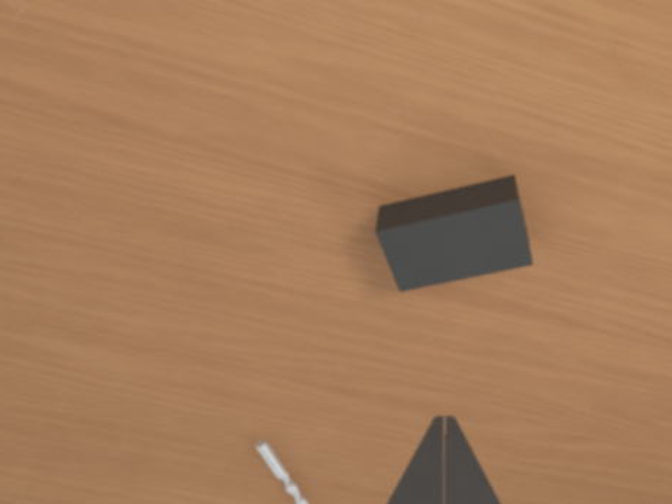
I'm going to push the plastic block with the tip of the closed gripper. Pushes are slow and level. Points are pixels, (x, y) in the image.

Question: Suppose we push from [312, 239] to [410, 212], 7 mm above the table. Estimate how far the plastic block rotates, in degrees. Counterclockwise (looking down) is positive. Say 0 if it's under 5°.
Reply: -18

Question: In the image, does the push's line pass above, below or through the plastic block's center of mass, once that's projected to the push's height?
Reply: Above it

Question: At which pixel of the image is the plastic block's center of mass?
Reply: [455, 235]

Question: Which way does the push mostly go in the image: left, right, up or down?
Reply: right
